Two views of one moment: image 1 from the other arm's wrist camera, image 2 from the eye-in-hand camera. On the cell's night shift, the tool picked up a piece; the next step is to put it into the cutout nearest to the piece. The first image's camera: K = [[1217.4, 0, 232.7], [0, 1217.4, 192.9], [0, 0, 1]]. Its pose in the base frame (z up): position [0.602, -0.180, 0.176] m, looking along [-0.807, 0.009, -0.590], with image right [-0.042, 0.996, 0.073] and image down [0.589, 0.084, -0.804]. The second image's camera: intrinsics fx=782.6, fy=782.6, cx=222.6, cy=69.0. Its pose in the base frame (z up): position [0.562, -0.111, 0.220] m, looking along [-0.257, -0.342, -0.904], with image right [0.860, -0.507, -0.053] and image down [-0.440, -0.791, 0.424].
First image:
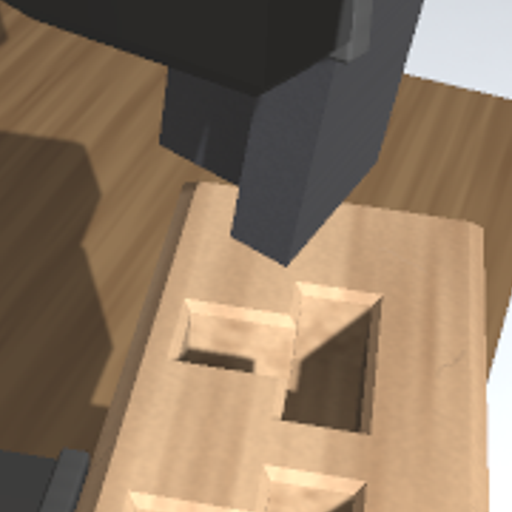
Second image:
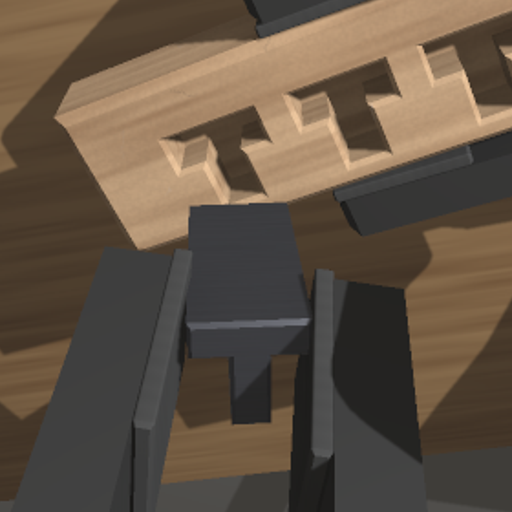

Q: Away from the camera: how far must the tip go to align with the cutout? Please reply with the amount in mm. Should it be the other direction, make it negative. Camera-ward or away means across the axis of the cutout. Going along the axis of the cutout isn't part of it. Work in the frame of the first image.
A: 1
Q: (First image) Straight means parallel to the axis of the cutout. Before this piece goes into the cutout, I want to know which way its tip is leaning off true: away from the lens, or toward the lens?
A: Away from the lens
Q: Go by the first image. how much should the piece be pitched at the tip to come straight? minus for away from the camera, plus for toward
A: +8°
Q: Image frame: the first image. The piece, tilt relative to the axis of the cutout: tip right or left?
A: left
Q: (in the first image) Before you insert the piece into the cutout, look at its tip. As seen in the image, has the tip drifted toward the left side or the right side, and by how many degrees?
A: The left side, 4 degrees
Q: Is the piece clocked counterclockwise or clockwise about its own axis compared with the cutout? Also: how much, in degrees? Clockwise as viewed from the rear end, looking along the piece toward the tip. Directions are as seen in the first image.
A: clockwise, 22°
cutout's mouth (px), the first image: (275, 344)
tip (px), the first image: (252, 174)
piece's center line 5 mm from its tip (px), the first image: (261, 129)
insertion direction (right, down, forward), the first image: [-0.07, 0.81, 0.59]
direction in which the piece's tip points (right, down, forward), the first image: [-0.13, 0.71, 0.69]
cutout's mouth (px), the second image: (226, 164)
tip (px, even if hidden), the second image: (238, 245)
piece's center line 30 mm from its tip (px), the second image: (250, 371)
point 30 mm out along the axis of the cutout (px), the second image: (215, 273)
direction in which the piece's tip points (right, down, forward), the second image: [-0.03, -0.31, 0.95]
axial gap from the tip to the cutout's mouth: 20 mm
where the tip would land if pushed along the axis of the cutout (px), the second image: (243, 177)
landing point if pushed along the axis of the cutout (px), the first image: (234, 350)
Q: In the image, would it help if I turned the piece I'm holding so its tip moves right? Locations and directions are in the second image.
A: Yes
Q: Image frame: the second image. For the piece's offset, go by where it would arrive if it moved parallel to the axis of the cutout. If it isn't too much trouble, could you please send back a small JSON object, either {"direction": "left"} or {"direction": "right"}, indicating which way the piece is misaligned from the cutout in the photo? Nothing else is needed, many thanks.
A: {"direction": "right"}
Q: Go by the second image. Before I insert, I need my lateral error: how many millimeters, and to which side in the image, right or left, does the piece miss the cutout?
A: 3 mm, right
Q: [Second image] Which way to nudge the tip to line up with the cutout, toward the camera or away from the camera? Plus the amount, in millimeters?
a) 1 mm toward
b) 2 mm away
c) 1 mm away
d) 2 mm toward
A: d
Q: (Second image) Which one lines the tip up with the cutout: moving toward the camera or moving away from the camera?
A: toward
